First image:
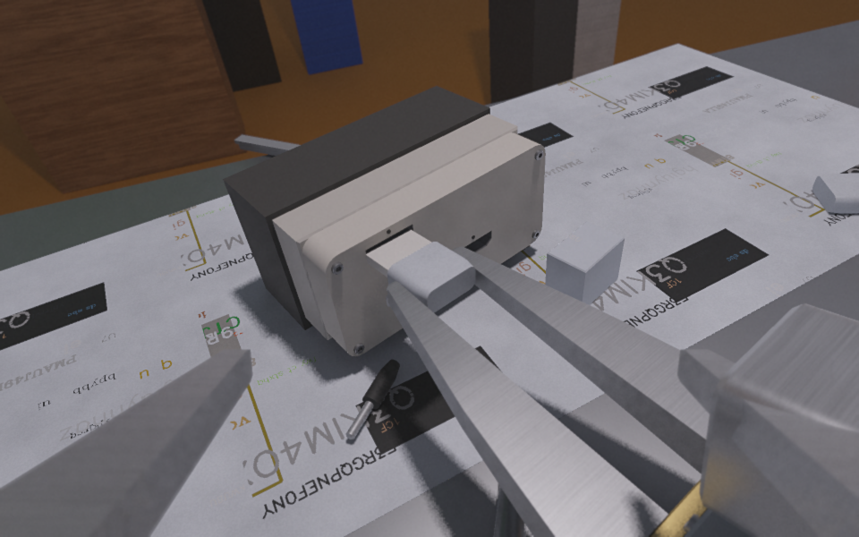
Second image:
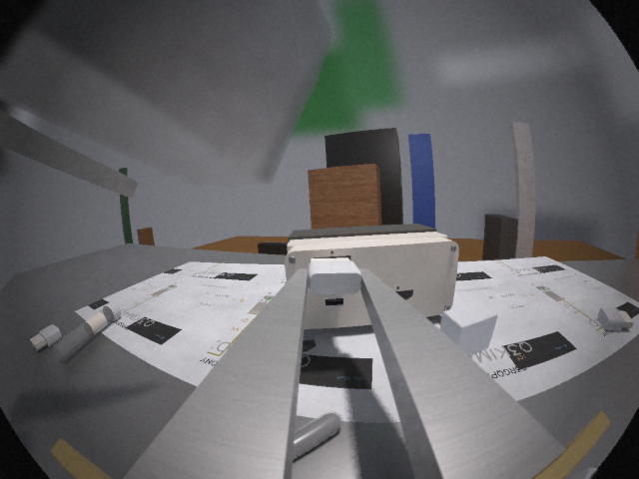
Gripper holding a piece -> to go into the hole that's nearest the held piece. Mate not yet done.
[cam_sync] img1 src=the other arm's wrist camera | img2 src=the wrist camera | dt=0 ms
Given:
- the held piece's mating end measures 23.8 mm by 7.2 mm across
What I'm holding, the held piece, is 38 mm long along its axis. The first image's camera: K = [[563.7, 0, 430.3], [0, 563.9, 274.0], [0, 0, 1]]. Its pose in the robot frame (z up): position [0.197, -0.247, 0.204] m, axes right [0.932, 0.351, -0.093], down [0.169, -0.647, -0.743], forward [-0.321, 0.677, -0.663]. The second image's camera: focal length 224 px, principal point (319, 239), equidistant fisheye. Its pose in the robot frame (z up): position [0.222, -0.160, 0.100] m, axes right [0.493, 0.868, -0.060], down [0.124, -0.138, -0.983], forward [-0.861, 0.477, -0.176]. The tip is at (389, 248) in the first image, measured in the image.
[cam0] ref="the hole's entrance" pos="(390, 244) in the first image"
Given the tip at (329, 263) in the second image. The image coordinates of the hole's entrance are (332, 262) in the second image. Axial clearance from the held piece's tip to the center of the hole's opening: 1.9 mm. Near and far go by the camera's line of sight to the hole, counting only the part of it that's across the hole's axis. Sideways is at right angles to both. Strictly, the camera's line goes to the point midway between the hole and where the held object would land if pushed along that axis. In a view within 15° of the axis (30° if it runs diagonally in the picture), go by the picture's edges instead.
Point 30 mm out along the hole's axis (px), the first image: (436, 278)
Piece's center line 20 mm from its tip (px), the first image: (421, 269)
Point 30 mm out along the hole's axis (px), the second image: (335, 278)
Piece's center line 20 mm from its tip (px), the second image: (332, 272)
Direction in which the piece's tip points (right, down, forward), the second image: [-0.04, -0.15, 0.99]
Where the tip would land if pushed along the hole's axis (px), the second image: (329, 262)
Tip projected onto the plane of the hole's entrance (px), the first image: (387, 246)
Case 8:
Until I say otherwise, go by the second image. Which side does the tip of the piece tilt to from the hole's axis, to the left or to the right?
Left
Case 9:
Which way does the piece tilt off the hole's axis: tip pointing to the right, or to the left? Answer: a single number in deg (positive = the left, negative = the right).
3
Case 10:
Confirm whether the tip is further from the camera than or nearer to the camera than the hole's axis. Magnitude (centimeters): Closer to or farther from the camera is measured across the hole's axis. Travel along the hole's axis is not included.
0.00 cm
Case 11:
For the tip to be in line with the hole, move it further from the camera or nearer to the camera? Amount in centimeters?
0.00 cm
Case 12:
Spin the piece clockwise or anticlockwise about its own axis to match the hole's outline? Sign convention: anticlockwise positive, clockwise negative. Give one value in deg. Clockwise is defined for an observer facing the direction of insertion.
3
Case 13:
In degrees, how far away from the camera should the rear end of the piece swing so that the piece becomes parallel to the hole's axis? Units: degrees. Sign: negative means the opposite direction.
1
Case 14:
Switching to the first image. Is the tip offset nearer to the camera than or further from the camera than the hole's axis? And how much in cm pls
0.09 cm nearer
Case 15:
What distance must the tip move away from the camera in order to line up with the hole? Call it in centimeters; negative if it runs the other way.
0.09
